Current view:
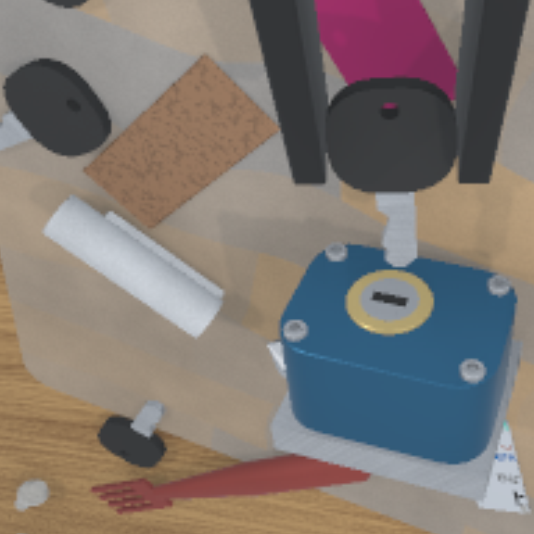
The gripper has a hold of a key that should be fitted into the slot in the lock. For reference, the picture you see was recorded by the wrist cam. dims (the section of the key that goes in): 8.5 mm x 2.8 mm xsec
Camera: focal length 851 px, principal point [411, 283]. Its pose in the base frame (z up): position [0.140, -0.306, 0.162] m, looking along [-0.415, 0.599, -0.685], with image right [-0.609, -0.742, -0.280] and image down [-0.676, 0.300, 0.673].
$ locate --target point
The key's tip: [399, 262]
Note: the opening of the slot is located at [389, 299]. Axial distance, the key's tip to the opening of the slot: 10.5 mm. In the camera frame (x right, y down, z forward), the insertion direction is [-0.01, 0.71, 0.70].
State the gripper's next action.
Swing the key's rear end 2° right and 3° away from the camera, pivoting on its leading end. Turn it 18° clockwise, as seen from its rear end. Shift the key 2.4 mm left and 1.7 mm toward the camera. Then slide it straight in.

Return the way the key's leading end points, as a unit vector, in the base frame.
[-0.78, 0.62, -0.06]

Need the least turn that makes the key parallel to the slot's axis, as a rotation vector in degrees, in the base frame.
[2, 2, -1]

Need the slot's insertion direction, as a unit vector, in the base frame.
[-0.77, 0.64, 0.00]

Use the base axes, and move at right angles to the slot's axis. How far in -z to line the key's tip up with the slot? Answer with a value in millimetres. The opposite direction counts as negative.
-2.4

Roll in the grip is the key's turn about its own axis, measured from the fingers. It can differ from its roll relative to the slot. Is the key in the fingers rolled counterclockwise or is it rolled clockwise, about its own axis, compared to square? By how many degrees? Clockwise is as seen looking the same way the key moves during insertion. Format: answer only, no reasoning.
0°

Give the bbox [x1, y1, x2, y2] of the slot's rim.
[370, 291, 408, 307]

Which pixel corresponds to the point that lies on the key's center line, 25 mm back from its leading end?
[394, 182]

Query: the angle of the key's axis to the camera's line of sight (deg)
44°

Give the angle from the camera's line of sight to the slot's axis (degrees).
44°

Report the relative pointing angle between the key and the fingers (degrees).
22°

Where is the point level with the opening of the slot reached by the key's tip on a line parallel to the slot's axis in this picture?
[399, 294]

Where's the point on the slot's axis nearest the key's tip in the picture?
[389, 267]

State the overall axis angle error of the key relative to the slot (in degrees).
4°
